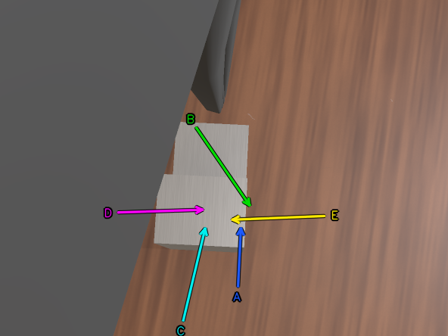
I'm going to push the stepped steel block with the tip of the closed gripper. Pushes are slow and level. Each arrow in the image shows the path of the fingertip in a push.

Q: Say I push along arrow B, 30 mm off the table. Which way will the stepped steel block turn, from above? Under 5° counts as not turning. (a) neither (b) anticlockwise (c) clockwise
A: c
